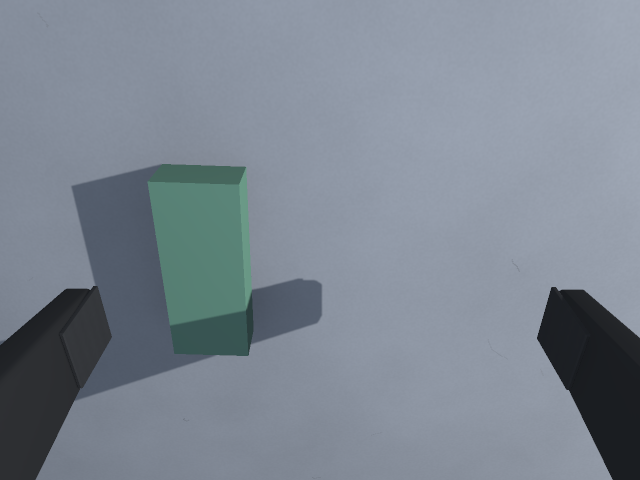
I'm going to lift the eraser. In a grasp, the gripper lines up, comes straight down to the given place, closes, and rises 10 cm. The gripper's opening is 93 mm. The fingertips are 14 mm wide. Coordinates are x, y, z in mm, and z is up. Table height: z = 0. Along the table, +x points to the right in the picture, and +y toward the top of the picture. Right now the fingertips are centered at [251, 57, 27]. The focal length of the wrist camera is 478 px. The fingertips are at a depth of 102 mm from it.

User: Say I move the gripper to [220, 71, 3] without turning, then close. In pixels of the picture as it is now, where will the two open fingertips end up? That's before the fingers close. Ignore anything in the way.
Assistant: [6, 205] and [388, 205]

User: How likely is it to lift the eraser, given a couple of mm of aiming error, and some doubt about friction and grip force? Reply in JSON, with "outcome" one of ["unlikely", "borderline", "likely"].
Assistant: {"outcome": "likely"}

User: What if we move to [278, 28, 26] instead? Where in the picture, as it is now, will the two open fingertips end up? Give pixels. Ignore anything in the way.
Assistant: [243, 407] and [624, 408]

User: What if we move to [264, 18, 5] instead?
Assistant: [208, 371] and [525, 372]

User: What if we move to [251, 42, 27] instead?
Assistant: [120, 365] and [527, 366]

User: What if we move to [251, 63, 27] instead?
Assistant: [99, 291] and [549, 292]
